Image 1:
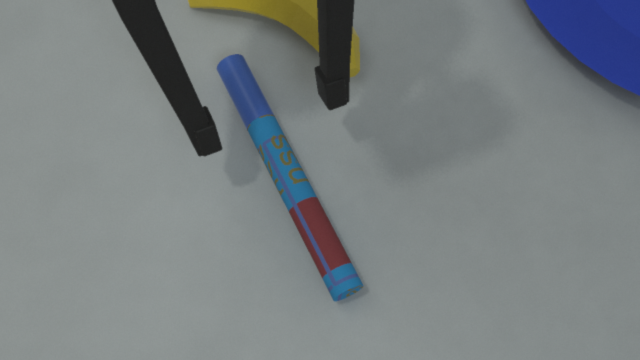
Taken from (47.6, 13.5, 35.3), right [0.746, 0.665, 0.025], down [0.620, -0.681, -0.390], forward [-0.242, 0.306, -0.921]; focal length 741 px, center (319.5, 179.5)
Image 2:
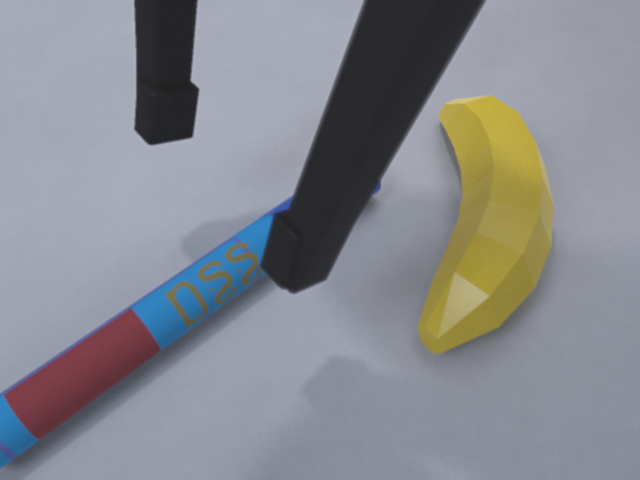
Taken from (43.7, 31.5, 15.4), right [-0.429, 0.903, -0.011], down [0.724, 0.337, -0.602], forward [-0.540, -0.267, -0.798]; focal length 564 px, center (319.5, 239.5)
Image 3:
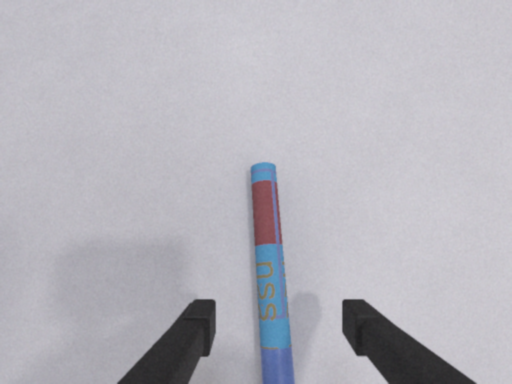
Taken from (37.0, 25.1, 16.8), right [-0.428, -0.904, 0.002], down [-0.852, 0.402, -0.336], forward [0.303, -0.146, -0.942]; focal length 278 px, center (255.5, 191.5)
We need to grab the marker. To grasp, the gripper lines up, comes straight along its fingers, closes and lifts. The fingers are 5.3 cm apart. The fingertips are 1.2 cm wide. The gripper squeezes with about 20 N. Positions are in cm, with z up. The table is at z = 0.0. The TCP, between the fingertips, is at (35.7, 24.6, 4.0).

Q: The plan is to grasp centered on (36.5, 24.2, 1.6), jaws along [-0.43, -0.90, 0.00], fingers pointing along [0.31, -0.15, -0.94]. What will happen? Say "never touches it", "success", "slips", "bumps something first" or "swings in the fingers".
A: slips
